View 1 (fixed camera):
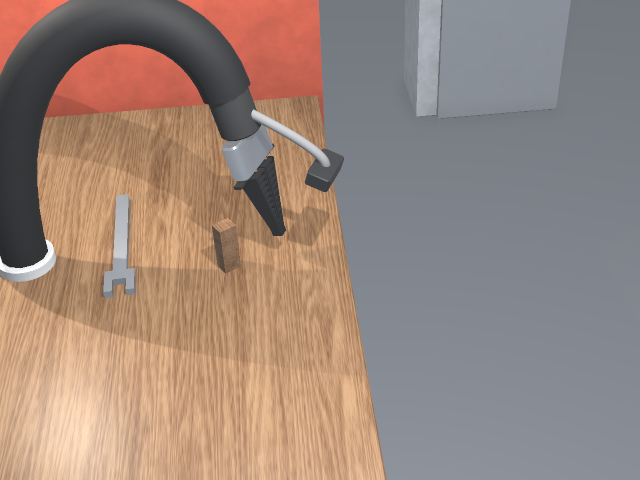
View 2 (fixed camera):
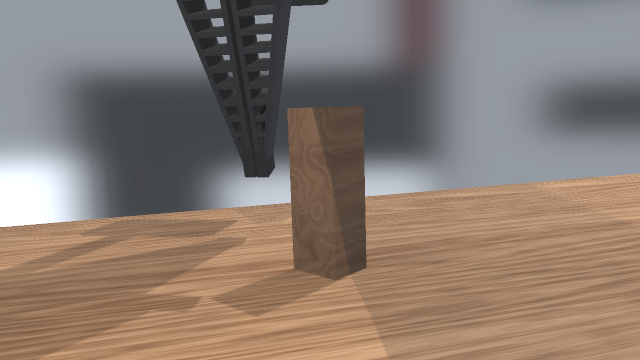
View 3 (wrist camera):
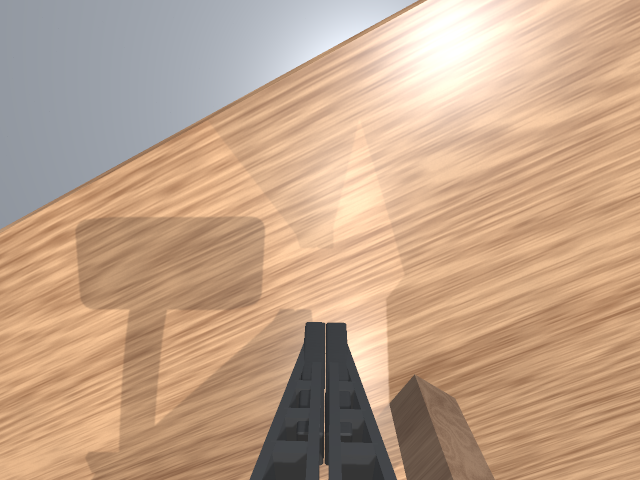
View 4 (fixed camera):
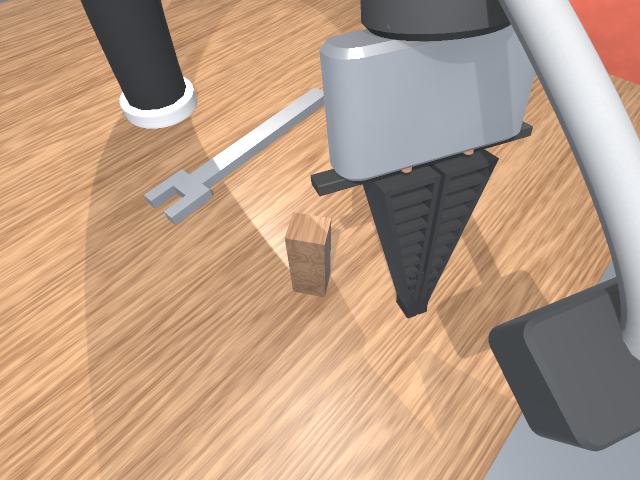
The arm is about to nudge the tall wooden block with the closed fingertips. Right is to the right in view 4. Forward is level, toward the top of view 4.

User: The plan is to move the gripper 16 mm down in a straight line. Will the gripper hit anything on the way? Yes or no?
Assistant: No
